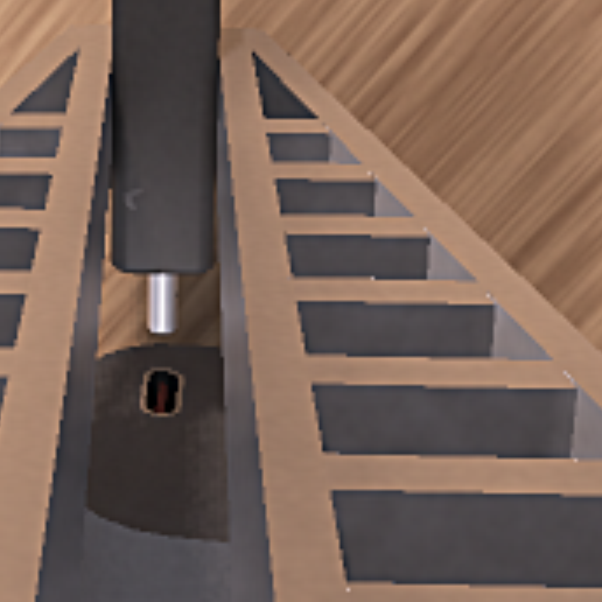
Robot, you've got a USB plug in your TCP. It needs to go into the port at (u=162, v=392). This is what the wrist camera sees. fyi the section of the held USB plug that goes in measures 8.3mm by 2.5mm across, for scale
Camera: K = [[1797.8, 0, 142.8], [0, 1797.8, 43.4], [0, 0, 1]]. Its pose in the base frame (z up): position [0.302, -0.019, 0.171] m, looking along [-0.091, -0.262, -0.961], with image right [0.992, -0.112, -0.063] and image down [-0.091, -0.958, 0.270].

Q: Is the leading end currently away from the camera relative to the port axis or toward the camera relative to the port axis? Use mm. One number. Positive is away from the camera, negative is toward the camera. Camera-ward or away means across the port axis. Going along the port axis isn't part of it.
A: -11.7
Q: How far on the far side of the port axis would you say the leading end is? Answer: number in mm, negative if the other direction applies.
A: -11.7
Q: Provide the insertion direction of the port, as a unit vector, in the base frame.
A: [-0.19, -0.98, 0.00]
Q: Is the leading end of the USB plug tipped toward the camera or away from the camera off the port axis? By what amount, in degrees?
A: Away, 3.4 degrees
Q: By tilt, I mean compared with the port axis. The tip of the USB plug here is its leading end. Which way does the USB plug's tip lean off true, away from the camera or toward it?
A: Away
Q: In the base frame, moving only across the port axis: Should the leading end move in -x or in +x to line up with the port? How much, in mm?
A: +x, 0.4 mm
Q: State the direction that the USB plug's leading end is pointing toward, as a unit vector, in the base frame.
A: [-0.12, -0.99, -0.06]
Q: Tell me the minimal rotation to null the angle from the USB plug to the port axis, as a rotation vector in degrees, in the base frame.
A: [-3, 1, -4]
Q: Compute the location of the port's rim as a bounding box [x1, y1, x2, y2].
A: [144, 371, 178, 414]
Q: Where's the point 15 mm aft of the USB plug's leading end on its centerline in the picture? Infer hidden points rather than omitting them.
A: x=164, y=150
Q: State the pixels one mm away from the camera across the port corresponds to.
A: 4.9
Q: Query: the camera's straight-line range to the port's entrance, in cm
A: 17.2 cm
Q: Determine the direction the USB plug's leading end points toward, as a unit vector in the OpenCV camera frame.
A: [-0.01, 0.94, 0.33]
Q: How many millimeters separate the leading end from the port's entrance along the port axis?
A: 13.4 mm
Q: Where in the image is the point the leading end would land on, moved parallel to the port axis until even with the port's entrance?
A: x=150, y=453
